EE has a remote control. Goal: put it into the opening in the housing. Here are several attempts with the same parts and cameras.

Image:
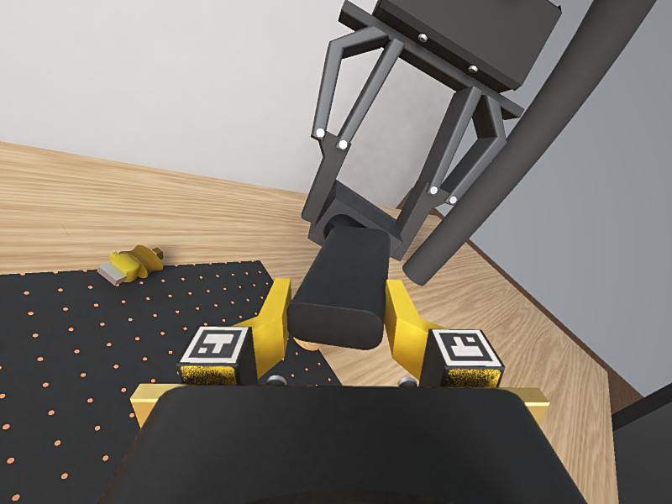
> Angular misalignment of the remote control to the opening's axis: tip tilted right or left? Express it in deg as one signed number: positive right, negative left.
9.0
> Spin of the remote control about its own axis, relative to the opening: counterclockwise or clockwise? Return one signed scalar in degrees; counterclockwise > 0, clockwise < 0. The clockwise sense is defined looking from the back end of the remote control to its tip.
32.8
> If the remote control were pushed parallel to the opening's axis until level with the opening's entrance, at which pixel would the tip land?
[358, 238]
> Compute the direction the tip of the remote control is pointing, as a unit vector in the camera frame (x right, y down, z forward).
[0.18, -0.42, 0.89]

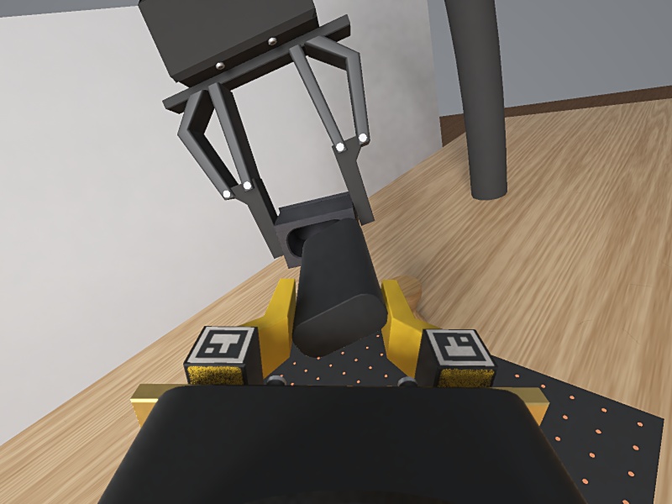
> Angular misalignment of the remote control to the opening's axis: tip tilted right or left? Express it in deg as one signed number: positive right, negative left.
-1.9
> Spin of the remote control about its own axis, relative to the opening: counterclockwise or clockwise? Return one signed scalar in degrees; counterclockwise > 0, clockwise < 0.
16.5
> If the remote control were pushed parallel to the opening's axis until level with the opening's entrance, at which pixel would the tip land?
[332, 235]
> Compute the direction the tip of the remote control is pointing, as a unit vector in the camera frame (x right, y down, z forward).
[-0.04, -0.42, 0.90]

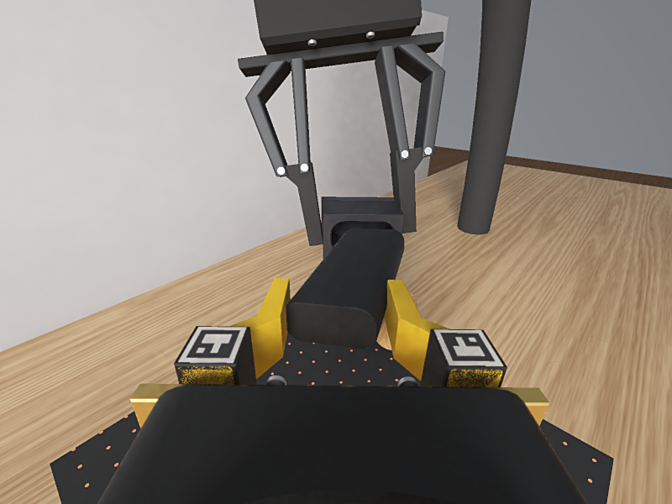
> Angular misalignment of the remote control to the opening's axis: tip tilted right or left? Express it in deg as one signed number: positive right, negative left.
18.2
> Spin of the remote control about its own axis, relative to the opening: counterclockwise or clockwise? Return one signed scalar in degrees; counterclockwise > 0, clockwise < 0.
7.1
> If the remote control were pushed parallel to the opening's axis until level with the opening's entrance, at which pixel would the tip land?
[370, 235]
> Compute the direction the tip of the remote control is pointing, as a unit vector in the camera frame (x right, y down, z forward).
[0.30, -0.40, 0.87]

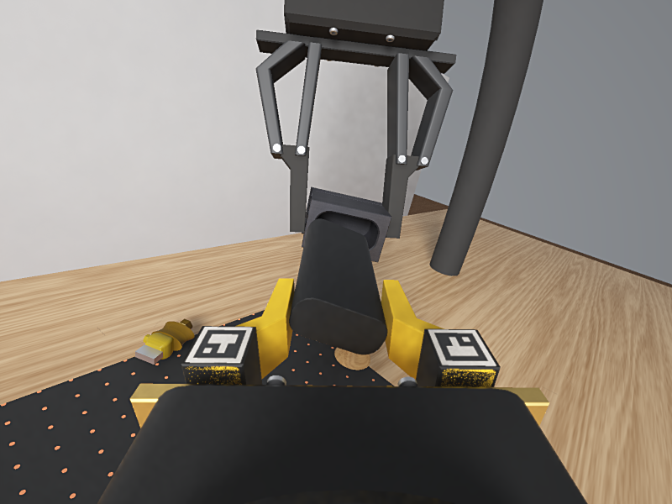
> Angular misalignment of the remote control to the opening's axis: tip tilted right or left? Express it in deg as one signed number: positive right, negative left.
3.0
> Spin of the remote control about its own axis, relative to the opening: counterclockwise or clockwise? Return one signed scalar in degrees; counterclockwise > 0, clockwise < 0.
-9.6
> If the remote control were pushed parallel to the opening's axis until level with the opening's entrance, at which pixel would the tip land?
[336, 236]
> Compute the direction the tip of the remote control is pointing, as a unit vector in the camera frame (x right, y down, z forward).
[0.00, -0.44, 0.90]

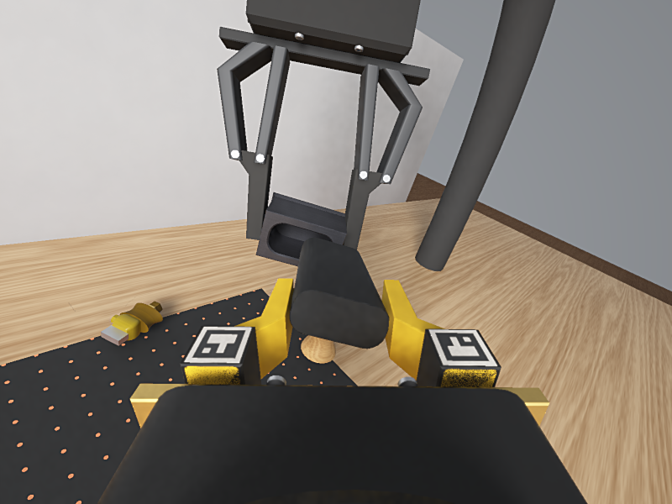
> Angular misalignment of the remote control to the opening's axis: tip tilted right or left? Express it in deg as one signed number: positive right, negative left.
-1.6
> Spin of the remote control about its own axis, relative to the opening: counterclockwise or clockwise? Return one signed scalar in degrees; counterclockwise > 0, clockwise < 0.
0.1
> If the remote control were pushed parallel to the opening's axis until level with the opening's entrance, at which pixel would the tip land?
[330, 253]
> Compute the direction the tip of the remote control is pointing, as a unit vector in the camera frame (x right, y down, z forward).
[-0.05, -0.27, 0.96]

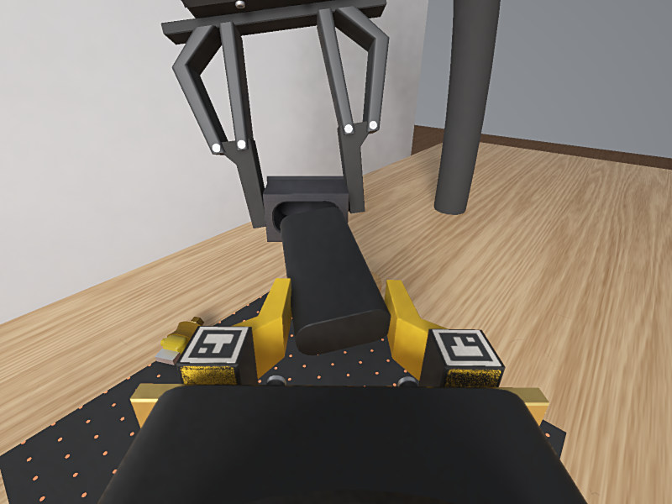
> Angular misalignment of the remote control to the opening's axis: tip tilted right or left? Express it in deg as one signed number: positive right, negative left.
-8.2
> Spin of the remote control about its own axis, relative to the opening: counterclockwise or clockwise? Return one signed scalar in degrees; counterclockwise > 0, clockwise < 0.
7.8
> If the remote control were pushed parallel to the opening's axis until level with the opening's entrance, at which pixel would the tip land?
[312, 219]
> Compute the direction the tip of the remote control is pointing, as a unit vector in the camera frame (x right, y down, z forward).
[-0.20, -0.57, 0.80]

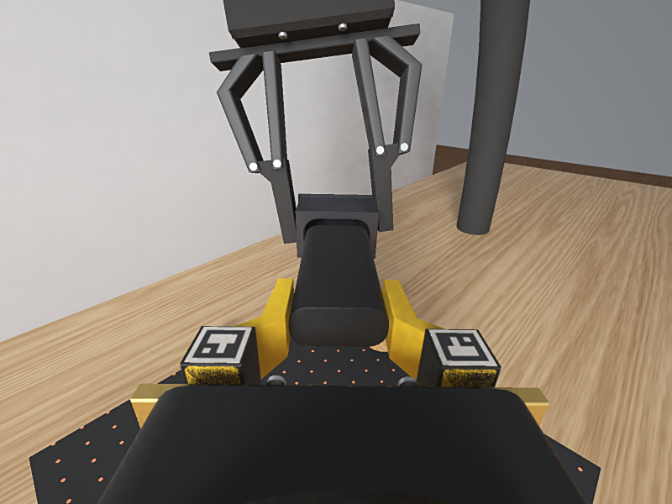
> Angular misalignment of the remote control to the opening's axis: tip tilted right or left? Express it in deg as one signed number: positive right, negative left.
0.0
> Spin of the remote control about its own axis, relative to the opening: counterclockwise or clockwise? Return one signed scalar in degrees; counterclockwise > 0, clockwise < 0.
0.0
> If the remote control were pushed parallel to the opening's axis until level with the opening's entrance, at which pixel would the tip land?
[336, 235]
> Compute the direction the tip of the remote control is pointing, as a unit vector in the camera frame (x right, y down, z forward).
[0.00, -0.44, 0.90]
